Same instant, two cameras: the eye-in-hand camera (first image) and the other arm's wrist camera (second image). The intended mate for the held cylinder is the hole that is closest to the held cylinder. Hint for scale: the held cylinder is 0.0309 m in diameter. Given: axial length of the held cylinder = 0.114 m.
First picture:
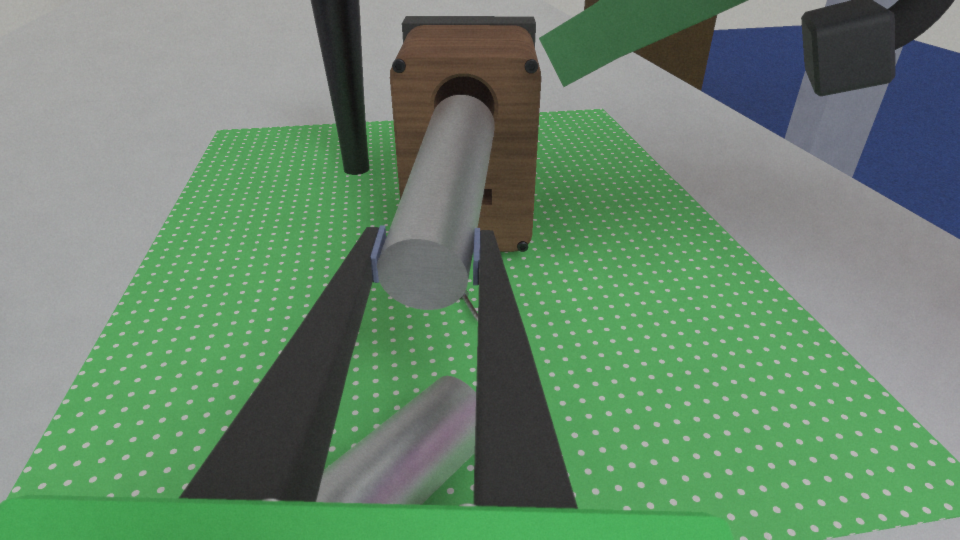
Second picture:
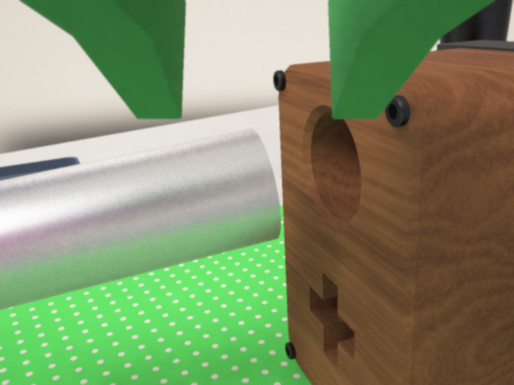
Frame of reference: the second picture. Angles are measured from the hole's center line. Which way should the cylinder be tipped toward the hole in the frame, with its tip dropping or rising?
dropping
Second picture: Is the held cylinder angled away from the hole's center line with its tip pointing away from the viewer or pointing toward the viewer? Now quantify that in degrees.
toward, 6.3°
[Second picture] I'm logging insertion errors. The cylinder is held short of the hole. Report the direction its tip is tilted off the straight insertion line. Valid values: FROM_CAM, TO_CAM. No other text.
TO_CAM
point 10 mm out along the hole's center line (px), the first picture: [463, 115]
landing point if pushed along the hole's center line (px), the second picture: [328, 172]
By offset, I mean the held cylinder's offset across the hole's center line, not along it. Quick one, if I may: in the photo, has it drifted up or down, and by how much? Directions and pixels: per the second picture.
Down, 1.5 mm
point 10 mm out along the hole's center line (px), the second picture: [296, 172]
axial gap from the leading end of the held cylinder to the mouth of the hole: 20.3 mm
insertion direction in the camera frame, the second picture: [0.94, -0.16, 0.31]
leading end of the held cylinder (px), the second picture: [262, 184]
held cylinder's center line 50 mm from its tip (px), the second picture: [73, 227]
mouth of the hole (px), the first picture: [464, 108]
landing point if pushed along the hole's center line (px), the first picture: [464, 111]
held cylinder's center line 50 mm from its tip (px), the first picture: [448, 178]
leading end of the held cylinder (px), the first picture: [462, 125]
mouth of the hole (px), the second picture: [328, 167]
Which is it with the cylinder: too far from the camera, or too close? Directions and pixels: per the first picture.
Too far from the camera, 1.5 mm.
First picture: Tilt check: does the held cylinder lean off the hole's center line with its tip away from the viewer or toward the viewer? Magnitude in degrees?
toward, 5.8°
